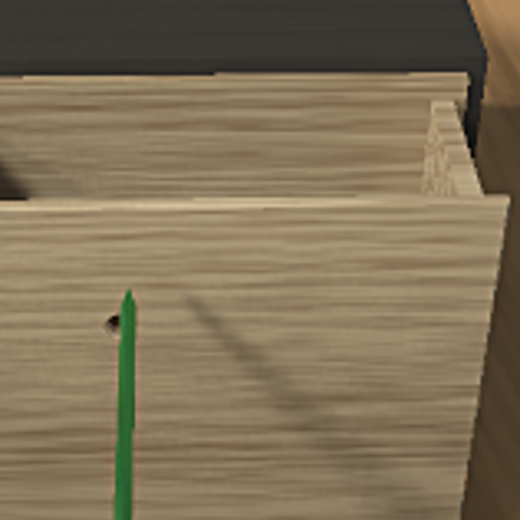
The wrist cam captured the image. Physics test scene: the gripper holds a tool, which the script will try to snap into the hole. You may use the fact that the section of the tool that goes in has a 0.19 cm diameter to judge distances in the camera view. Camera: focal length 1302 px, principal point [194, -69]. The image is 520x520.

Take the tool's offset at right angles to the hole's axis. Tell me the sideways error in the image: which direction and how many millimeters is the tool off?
Right, 1 mm

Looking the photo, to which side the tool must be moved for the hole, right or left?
Left

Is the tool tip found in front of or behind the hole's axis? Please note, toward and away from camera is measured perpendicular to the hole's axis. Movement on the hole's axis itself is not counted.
In front

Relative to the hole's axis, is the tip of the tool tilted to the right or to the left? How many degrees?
0 degrees
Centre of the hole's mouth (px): [121, 327]
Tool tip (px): [128, 289]
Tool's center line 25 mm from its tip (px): [124, 462]
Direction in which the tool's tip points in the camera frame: [-0.02, -0.49, 0.87]
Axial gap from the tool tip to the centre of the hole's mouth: 8 mm
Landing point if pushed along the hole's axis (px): [130, 242]
